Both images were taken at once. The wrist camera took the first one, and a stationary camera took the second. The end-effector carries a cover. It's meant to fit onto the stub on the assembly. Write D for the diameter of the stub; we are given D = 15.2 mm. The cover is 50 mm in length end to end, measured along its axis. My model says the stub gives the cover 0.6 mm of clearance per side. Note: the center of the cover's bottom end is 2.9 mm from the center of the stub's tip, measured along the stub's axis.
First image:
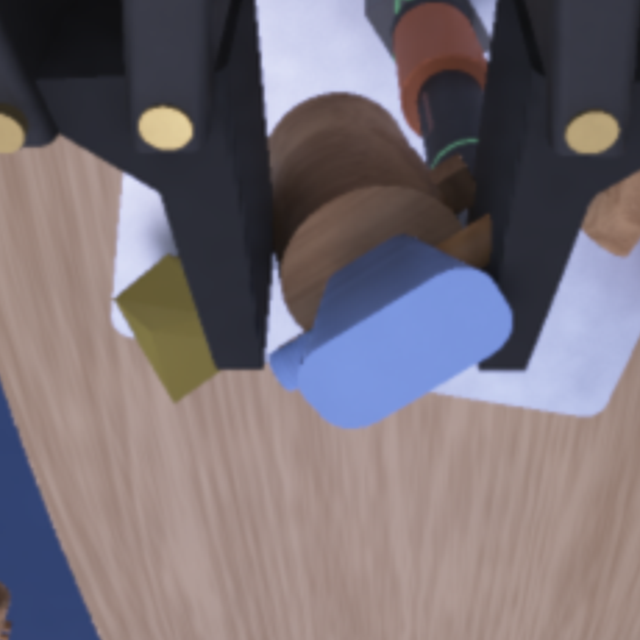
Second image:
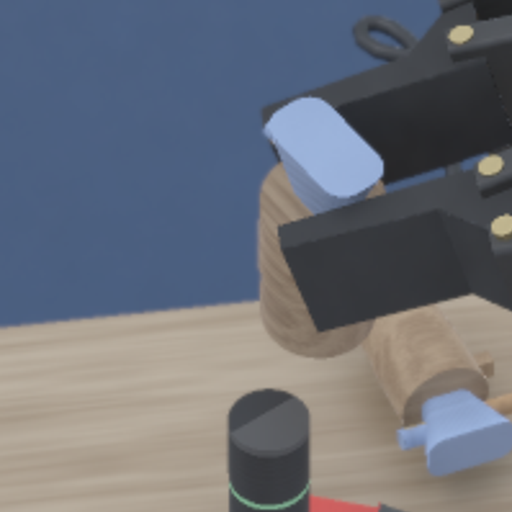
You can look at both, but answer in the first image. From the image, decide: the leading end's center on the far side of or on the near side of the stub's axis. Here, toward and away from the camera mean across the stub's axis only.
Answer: Near side
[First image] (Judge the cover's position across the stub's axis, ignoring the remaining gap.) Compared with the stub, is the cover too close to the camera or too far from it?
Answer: Too close
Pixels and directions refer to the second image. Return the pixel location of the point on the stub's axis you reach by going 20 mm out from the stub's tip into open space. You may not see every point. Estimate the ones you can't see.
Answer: [268, 342]
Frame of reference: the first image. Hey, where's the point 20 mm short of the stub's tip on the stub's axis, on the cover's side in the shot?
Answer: [499, 284]
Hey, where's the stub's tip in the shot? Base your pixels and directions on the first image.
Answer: [482, 219]
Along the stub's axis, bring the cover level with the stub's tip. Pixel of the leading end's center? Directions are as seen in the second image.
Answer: [318, 321]
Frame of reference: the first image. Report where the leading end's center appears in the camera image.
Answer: [335, 159]
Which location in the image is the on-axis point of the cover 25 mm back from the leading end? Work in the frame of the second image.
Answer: [322, 231]
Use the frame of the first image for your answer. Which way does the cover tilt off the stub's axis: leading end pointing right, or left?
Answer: Left
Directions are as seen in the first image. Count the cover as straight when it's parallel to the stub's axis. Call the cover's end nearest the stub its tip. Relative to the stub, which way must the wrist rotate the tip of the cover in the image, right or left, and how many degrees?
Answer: Right, 10 degrees
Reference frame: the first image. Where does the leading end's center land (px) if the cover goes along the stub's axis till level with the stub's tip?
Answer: [336, 151]
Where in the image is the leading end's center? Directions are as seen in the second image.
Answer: [318, 310]
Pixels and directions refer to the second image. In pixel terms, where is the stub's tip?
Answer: [269, 419]
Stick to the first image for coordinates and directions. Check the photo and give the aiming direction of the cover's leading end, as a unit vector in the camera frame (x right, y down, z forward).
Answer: [-0.17, -0.52, 0.84]
